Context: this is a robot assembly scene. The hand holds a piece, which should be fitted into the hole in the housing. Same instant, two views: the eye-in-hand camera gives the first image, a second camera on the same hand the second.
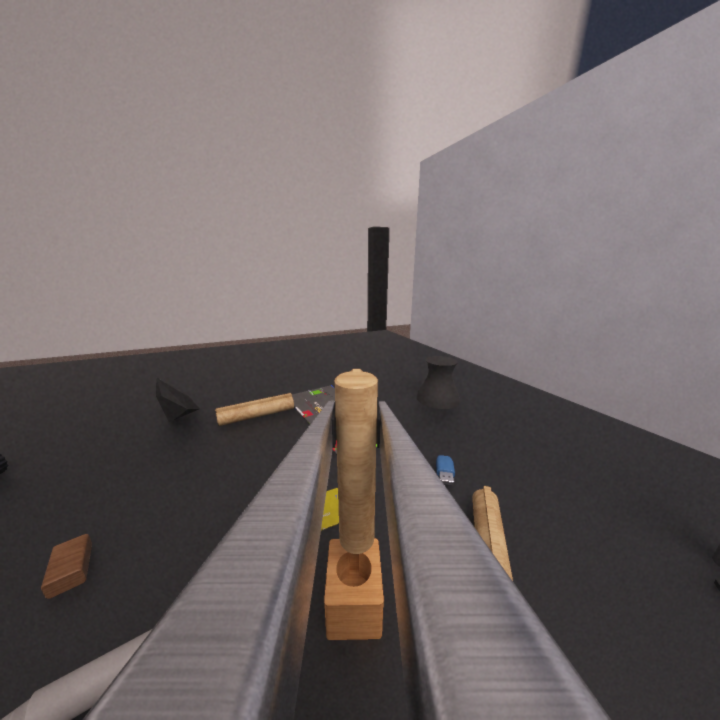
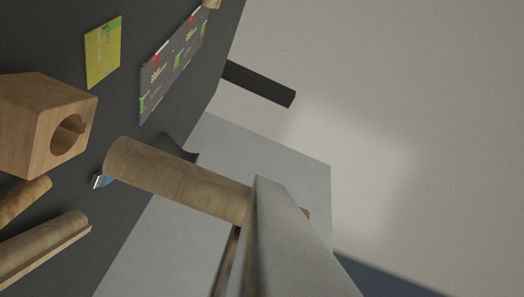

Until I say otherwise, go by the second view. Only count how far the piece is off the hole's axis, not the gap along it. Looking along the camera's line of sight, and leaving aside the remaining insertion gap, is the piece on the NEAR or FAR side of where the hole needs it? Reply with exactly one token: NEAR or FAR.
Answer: FAR
